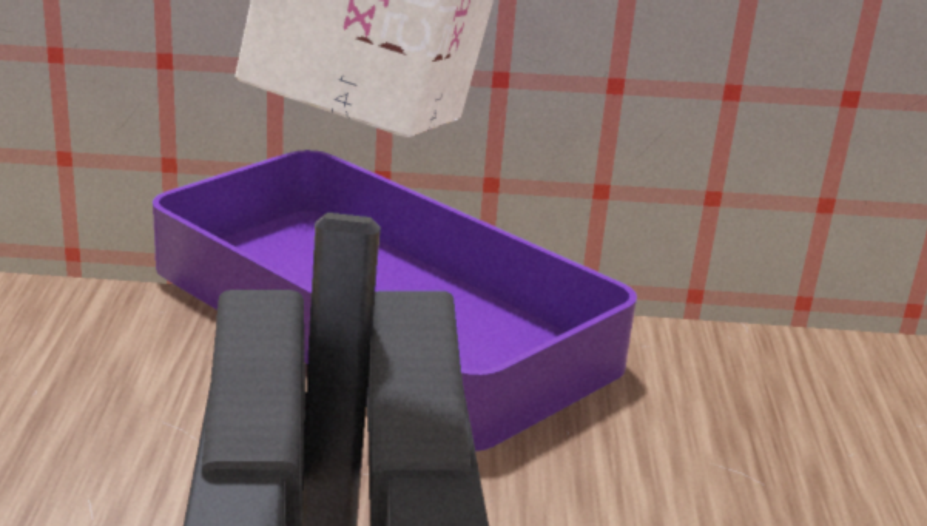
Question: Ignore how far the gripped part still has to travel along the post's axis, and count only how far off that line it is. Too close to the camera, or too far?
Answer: Too close.

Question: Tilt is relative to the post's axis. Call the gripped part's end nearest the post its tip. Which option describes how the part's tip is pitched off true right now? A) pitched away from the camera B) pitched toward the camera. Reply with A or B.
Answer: B

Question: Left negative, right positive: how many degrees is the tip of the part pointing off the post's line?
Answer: -10.1°

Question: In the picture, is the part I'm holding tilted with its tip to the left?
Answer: Yes
